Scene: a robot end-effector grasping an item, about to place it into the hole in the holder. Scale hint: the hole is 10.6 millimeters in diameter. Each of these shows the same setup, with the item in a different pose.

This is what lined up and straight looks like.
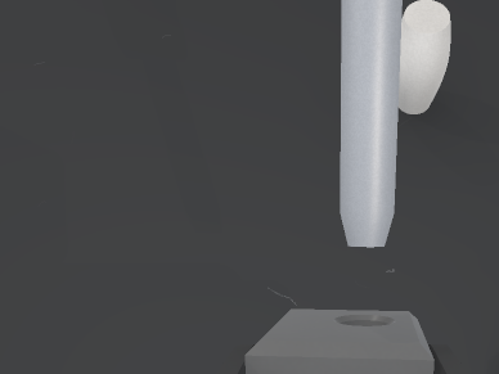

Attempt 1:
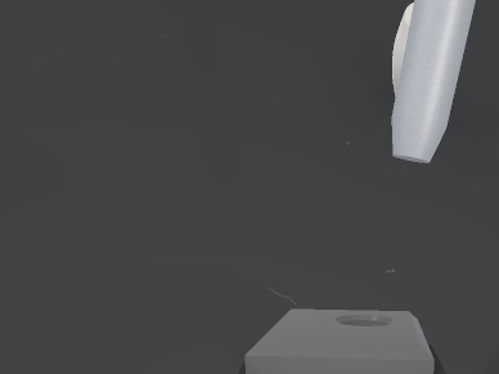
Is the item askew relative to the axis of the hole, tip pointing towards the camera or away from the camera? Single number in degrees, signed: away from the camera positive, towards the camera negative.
1

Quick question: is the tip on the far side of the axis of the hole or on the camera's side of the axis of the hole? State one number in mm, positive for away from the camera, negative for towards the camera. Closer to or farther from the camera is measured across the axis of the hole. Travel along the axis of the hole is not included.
3.1
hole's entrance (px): (364, 320)
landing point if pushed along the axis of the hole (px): (403, 318)

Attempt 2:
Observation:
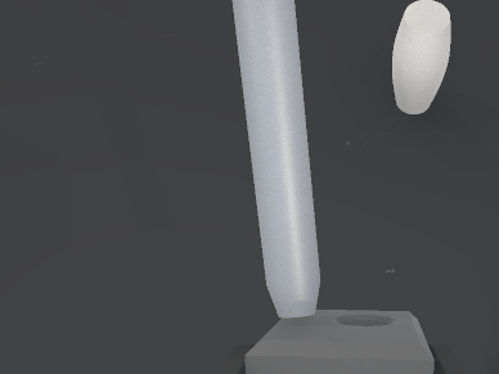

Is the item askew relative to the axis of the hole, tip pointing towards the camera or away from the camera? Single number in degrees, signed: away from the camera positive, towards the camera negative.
-3

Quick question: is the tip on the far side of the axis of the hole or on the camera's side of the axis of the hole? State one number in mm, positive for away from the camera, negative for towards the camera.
-4.1
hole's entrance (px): (364, 320)
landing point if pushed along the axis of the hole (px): (297, 323)

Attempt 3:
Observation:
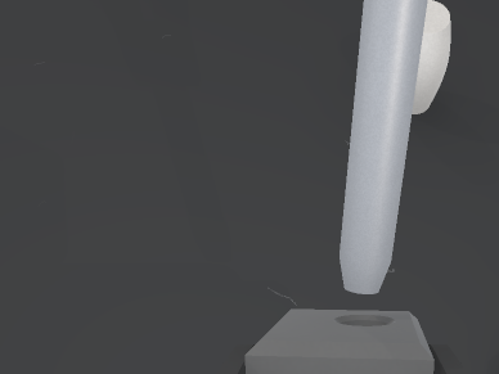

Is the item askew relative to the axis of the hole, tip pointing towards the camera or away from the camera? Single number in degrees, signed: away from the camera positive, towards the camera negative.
7

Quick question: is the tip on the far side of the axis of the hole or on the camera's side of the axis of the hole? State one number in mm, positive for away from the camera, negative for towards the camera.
1.8
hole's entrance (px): (364, 320)
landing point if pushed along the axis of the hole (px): (360, 318)

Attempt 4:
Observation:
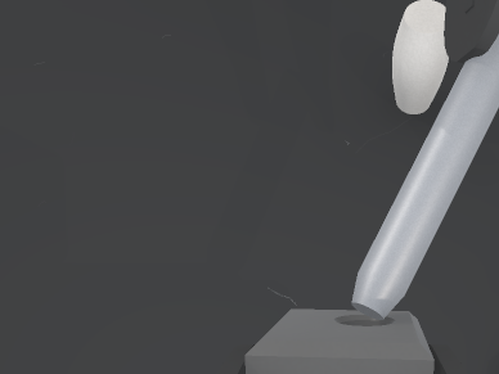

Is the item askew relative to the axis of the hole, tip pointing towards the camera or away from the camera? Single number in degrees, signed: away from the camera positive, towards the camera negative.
-24

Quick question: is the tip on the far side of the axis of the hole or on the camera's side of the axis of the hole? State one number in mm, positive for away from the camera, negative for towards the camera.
-2.1
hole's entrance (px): (364, 320)
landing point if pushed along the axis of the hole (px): (367, 322)

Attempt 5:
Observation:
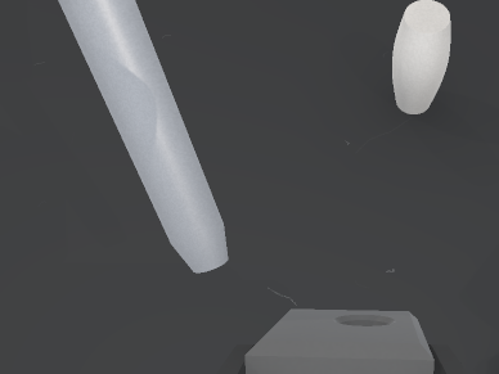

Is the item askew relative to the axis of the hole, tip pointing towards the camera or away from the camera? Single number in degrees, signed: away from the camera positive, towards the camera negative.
14
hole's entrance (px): (364, 320)
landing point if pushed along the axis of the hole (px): (214, 321)
